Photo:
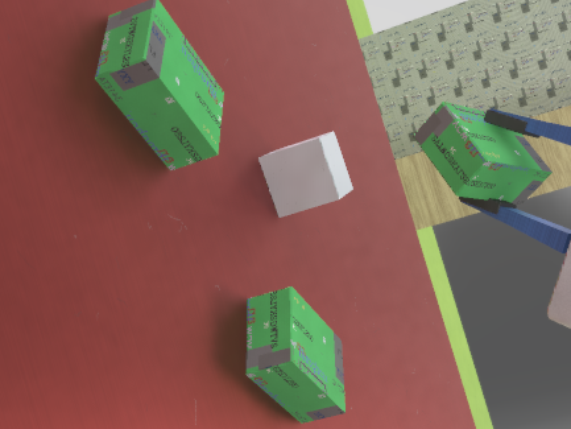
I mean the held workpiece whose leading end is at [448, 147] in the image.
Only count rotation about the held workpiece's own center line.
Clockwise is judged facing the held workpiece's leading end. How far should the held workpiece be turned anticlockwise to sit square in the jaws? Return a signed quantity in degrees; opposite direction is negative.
29
